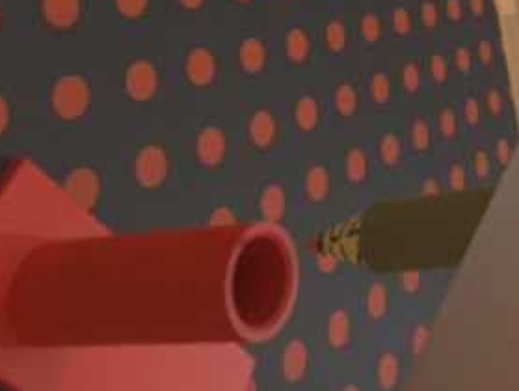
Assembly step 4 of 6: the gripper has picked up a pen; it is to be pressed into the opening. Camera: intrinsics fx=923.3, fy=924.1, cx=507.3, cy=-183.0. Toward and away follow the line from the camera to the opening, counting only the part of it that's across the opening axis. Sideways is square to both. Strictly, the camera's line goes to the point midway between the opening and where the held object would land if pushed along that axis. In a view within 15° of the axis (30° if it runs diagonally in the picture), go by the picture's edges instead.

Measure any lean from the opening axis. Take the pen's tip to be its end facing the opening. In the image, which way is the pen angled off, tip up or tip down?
Tip down
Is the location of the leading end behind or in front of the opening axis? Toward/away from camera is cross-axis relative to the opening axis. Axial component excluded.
behind
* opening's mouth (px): [263, 280]
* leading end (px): [305, 246]
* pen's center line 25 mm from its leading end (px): [439, 229]
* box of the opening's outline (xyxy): [235, 235, 289, 326]
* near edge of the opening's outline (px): [235, 282]
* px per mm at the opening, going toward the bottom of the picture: 7.3
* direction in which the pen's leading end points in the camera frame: [-0.87, 0.28, 0.40]
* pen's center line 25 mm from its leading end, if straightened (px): [442, 235]
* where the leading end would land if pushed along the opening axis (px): [283, 248]
